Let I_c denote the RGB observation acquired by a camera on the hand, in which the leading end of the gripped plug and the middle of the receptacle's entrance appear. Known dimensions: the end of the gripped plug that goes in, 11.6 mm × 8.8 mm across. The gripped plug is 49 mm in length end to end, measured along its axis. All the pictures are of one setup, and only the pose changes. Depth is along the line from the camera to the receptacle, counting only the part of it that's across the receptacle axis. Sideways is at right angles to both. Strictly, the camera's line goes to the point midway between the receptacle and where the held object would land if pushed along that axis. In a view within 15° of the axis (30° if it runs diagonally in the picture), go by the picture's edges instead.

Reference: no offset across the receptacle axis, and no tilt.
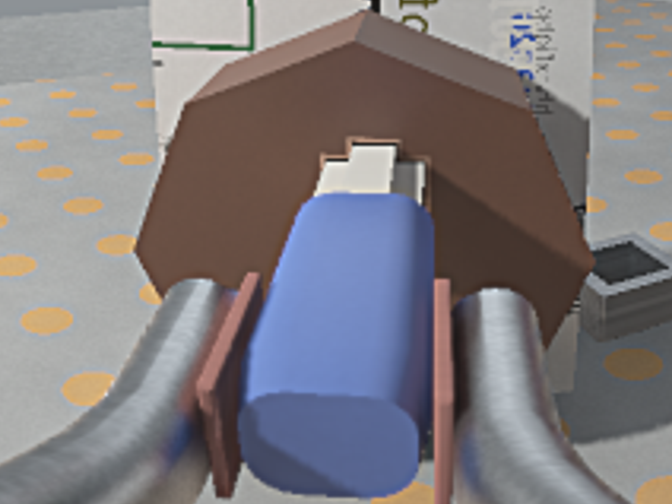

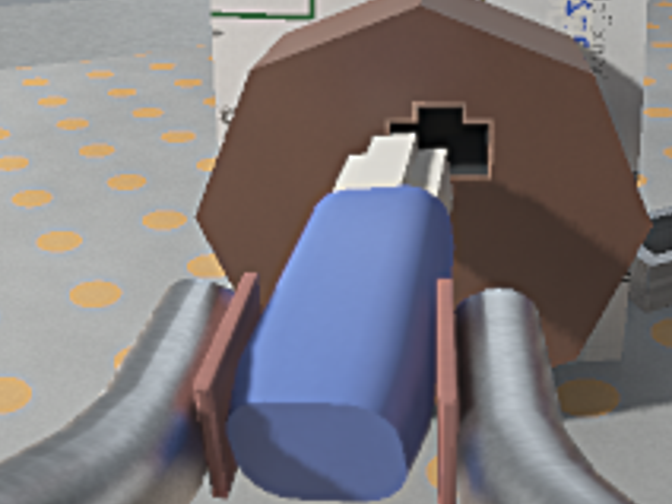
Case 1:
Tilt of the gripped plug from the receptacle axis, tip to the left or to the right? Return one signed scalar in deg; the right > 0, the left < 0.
3

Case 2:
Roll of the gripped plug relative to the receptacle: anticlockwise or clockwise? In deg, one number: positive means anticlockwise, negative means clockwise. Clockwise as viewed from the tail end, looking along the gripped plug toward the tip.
7
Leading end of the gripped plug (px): (401, 175)
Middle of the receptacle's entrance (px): (439, 149)
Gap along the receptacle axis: 3.3 mm

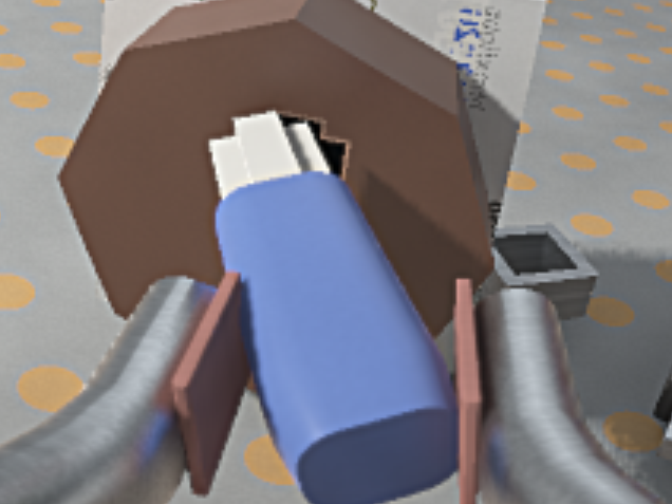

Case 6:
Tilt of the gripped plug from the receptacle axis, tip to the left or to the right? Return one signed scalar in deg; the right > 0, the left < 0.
-21

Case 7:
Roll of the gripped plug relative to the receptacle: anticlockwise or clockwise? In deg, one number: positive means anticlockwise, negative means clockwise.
15
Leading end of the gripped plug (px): (262, 155)
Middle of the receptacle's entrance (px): (294, 159)
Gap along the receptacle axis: 4.6 mm

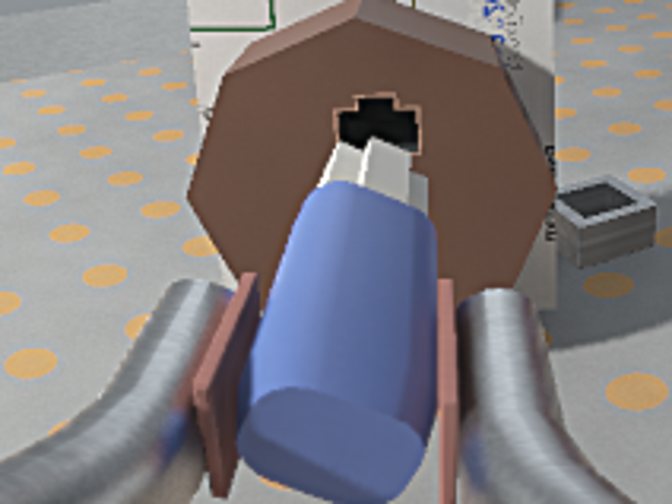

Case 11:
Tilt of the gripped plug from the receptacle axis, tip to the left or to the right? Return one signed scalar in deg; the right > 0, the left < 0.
0

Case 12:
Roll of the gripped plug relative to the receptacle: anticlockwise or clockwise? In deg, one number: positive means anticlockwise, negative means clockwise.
-27
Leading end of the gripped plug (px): (373, 181)
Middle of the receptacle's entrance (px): (378, 132)
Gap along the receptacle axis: 26.5 mm

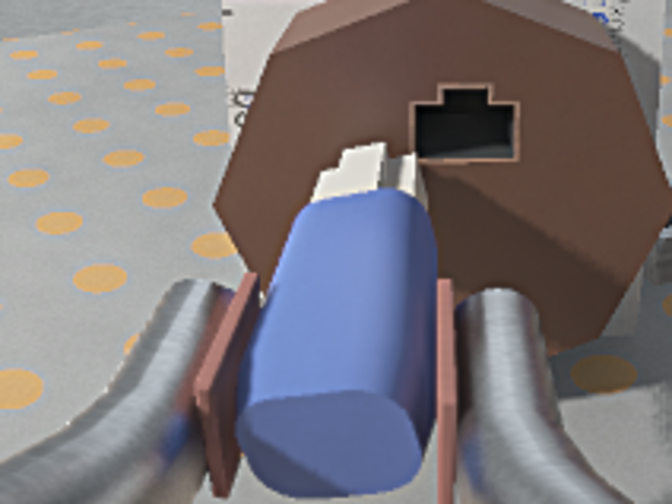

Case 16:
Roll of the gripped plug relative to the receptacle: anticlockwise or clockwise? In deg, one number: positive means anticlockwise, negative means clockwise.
13
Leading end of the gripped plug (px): (375, 186)
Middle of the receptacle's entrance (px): (464, 132)
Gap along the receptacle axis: 2.1 mm

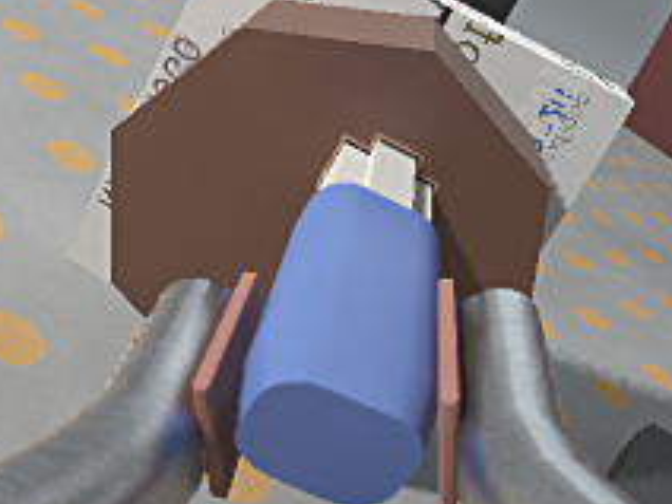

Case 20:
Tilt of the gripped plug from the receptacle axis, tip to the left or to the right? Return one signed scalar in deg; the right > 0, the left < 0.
0

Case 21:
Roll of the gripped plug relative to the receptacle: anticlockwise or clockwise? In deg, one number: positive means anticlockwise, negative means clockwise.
0
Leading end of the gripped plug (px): (375, 186)
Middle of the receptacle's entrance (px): (377, 185)
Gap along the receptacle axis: 0.2 mm
